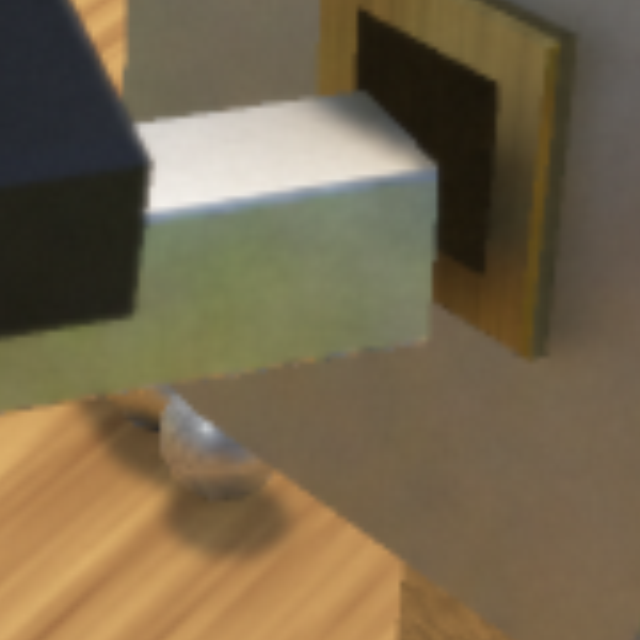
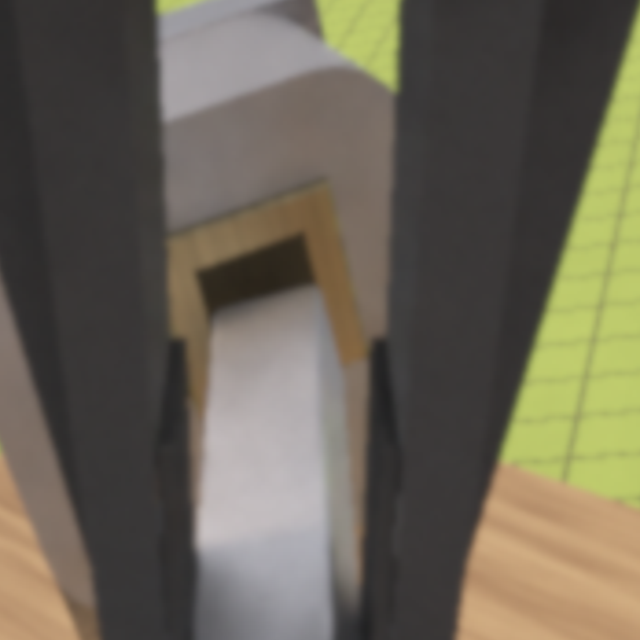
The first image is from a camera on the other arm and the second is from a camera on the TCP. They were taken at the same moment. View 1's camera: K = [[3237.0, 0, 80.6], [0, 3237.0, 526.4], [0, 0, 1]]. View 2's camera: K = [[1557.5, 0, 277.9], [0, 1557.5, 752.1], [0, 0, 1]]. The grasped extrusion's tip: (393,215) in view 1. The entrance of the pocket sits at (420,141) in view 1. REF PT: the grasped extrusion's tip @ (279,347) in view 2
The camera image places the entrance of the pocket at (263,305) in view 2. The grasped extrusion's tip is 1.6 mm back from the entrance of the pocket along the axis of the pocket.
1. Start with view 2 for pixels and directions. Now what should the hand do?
Swing the grasped extrusion's tail end 16° right and 4° up in the image, pivoting on its tip. Move the grasped extrusion 1.0 mm left and 3.5 mm up in the image. Then push it straight in.
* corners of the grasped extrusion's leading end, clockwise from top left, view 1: (359,85), (439,168), (427,347), (350,259)
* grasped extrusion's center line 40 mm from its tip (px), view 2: (279,587)
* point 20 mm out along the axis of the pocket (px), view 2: (330,386)
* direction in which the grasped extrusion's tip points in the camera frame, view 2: [0.00, -0.64, 0.77]
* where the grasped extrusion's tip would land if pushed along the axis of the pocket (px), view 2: (274,341)
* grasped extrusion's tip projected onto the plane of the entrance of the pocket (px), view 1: (417,207)
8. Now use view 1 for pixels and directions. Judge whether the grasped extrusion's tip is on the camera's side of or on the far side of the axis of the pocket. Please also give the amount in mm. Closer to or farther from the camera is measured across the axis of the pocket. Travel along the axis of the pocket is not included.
far side, 2.0 mm
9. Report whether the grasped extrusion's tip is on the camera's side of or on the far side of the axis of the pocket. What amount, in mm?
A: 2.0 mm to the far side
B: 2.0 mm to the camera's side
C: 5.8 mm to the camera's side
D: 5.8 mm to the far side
A
